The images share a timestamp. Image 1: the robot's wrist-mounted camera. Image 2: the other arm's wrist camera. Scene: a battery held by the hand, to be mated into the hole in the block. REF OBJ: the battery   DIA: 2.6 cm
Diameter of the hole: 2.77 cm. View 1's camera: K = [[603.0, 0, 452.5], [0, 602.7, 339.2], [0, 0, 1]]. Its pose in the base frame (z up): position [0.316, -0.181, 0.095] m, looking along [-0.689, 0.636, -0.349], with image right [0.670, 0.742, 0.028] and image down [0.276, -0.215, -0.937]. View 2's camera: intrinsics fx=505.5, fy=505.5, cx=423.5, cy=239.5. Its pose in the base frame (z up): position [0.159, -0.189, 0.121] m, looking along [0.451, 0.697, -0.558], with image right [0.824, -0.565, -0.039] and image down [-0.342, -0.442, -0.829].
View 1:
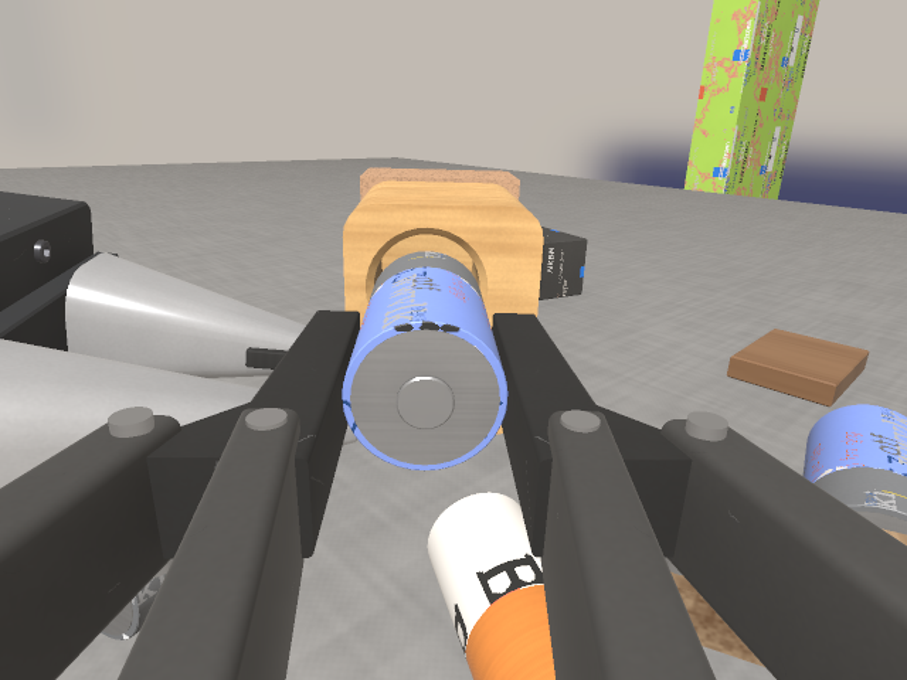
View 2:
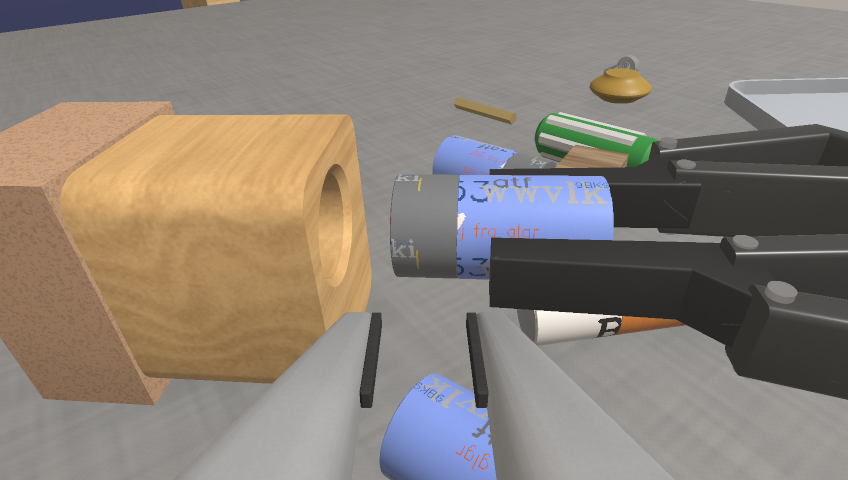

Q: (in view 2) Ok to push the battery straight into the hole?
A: Yes. It's lined up and straight, so guide it straight in.
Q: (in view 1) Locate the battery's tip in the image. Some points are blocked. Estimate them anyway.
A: [426, 305]
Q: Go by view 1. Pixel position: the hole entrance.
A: [426, 289]
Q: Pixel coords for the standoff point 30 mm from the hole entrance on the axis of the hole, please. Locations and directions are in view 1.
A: [426, 327]
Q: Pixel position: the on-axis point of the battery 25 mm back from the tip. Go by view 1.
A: [426, 343]
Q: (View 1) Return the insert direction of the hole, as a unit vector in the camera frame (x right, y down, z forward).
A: [-0.04, -0.35, 0.94]
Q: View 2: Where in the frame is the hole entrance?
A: [337, 225]
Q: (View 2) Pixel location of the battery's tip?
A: [397, 225]
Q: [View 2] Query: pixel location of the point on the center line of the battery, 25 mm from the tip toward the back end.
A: [496, 227]
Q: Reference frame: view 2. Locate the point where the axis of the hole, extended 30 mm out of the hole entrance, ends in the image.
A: [453, 228]
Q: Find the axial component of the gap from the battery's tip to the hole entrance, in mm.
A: 15.8
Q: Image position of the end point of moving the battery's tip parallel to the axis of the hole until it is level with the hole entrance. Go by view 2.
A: [337, 224]
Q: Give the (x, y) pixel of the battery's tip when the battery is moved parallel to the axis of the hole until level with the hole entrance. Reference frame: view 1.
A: [426, 287]
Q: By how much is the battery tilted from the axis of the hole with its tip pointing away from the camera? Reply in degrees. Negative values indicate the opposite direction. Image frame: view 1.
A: 0.0
